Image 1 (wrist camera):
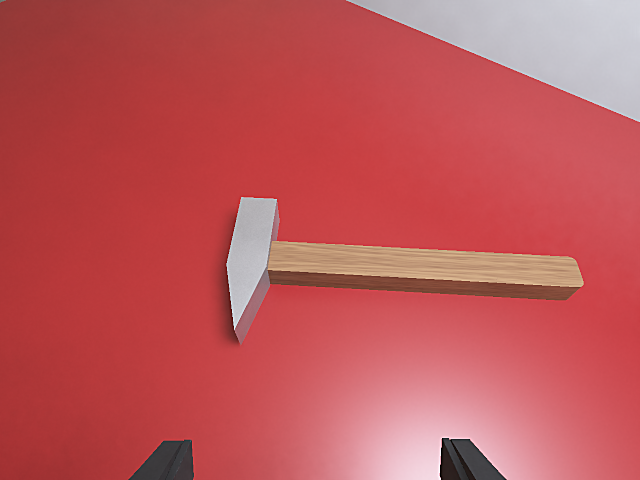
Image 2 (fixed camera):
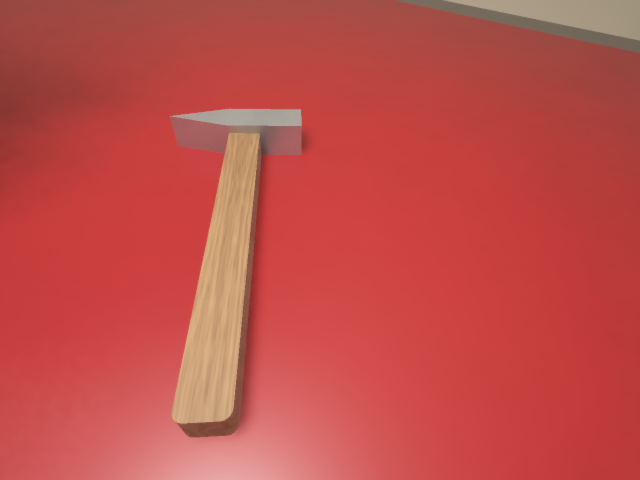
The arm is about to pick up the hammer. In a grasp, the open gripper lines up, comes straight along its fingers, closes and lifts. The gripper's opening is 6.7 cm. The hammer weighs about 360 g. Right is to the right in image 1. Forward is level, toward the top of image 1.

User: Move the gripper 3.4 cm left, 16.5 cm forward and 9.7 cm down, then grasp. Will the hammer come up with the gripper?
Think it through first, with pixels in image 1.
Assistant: Open fingertips: (219, 207) and (316, 207)
Their height above the table: 1.2 cm
Way in: clear.
The fingers overlap it by 2.3 cm from their tips.
Width at the pads: 2.5 cm
Once gripped, the pads press on it head-on.
Weight: about 360 g
Center of mass: (272, 256)
The pads can hold that.
Answer: Yes
